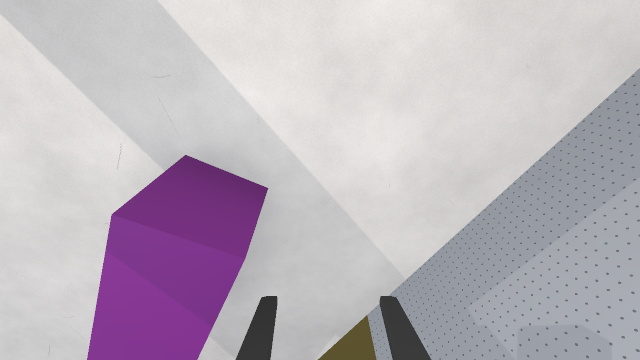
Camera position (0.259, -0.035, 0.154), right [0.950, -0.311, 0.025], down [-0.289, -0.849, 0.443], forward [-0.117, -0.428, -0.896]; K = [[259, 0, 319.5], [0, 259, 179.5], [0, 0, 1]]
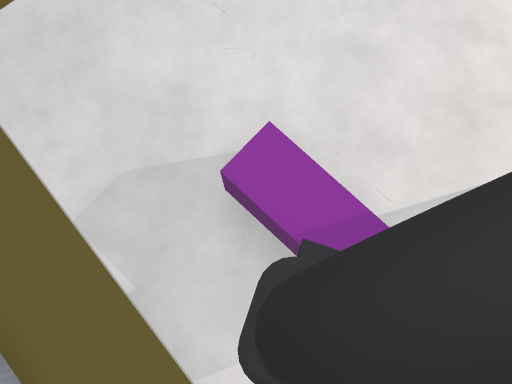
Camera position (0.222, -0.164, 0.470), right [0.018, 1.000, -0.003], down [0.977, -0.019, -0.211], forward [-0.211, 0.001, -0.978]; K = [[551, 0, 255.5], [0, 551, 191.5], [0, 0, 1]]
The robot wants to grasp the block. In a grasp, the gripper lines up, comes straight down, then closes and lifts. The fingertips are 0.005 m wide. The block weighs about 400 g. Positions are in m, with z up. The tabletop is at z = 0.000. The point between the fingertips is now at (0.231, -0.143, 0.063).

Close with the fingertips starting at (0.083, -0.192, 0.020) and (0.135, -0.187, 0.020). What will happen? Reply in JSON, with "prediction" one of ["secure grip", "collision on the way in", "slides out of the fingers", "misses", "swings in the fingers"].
{"prediction": "slides out of the fingers"}
